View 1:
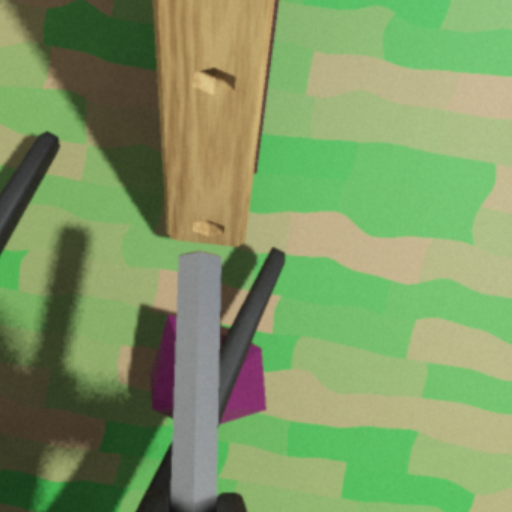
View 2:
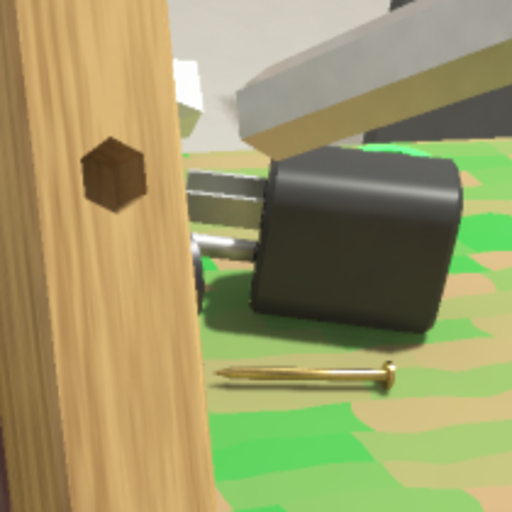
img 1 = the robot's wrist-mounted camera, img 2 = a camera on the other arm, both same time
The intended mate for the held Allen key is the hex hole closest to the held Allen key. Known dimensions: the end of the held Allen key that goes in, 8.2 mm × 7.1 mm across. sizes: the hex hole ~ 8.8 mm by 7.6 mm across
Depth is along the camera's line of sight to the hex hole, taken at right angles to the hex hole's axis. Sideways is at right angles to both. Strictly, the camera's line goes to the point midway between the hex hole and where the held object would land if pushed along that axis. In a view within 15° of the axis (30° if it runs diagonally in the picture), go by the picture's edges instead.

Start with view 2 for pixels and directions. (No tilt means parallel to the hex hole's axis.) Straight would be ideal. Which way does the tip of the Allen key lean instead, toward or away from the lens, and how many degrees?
Toward the lens, 5°
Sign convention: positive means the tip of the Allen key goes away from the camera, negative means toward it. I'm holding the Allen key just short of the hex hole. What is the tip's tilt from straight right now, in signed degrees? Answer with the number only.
-5
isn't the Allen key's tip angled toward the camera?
yes
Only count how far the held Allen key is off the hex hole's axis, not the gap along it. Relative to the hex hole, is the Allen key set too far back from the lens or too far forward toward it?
Too far back from the lens, 1.4 mm.
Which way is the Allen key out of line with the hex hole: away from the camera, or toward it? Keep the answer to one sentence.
It is out of line away from the camera.
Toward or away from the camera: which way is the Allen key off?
Away from the camera
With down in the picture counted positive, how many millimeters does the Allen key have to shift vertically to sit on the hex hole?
-1.1 mm
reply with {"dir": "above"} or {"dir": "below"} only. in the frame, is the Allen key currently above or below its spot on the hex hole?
{"dir": "below"}
